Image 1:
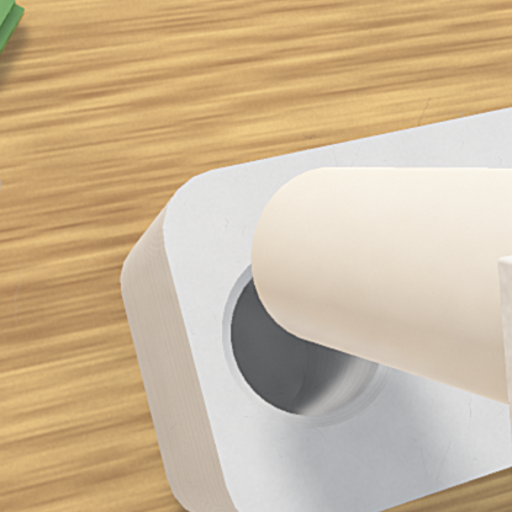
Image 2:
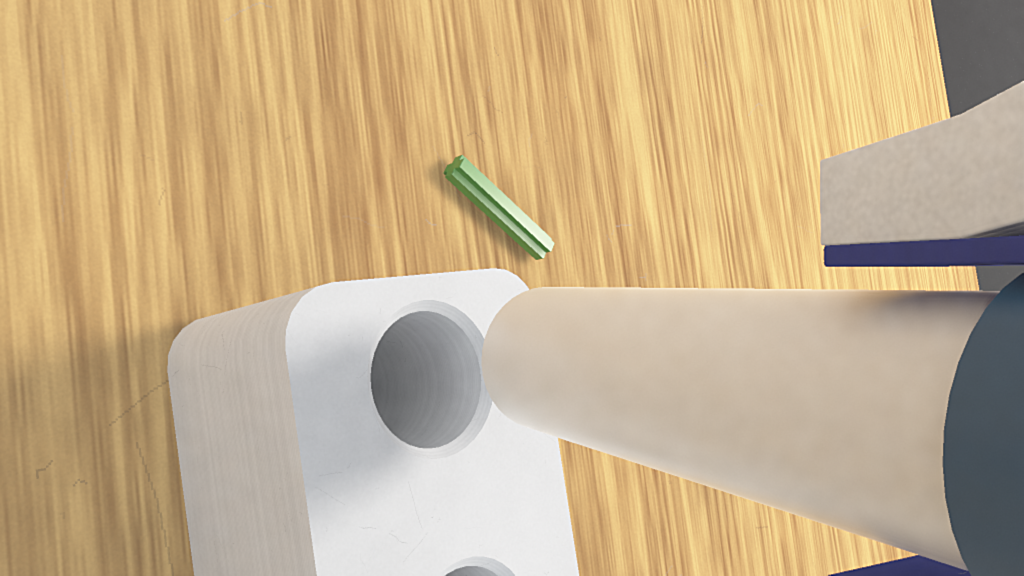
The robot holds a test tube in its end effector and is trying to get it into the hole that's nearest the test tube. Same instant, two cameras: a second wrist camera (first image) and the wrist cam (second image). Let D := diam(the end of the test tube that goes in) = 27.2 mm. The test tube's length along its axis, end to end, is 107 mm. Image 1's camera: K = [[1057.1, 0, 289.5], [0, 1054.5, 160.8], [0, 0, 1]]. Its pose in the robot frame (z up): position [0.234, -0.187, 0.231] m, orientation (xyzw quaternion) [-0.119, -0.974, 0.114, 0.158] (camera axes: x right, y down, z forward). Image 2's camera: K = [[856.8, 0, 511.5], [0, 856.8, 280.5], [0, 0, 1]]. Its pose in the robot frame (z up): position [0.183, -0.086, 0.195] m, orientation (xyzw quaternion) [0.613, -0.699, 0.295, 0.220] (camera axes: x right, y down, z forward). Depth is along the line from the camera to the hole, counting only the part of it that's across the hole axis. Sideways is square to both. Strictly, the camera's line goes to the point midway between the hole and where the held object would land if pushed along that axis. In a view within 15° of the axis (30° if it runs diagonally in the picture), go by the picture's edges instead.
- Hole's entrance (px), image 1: (311, 332)
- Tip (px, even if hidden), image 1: (327, 254)
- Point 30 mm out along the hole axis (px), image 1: (372, 310)
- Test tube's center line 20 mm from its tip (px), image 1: (397, 265)
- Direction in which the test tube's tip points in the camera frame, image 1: [-0.45, 0.00, 0.89]
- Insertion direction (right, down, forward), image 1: [-0.28, 0.26, 0.92]
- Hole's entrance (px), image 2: (434, 378)
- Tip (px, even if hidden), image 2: (543, 357)
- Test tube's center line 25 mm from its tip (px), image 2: (616, 369)
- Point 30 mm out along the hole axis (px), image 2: (537, 367)
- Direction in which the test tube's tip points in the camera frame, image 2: [-0.45, 0.00, 0.89]
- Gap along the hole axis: 21 mm
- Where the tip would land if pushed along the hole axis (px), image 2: (473, 365)
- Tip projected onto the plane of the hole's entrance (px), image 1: (289, 276)
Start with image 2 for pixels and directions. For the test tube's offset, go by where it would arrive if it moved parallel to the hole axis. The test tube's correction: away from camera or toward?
Toward the camera.
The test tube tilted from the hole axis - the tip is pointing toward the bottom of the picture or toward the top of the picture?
Up
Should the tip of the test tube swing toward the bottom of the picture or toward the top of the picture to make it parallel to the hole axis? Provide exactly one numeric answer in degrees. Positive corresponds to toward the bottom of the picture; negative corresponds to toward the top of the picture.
7.6
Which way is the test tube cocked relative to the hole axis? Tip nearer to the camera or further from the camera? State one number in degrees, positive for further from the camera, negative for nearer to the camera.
16.2
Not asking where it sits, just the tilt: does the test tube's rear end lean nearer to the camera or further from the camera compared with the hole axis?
Nearer
